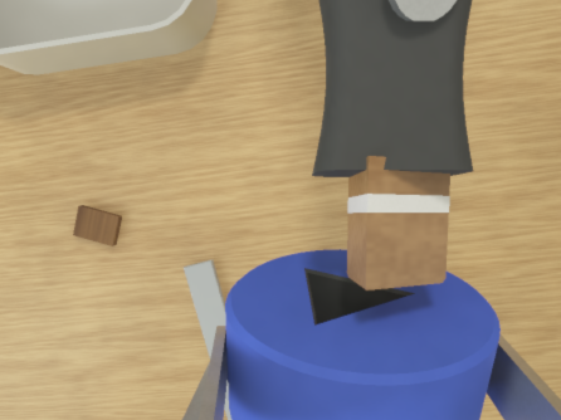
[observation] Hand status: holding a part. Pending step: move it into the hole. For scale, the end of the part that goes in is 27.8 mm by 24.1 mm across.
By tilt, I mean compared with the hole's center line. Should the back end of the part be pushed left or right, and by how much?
Right, 4°

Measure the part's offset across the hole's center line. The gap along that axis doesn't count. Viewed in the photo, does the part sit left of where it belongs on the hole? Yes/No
No

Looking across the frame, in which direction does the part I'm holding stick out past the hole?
To the right.

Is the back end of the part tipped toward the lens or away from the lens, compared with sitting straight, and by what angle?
Away from the lens, 18°

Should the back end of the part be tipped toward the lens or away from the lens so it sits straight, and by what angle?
Toward the lens, 18°

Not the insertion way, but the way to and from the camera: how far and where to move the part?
14.2 mm farther from the camera
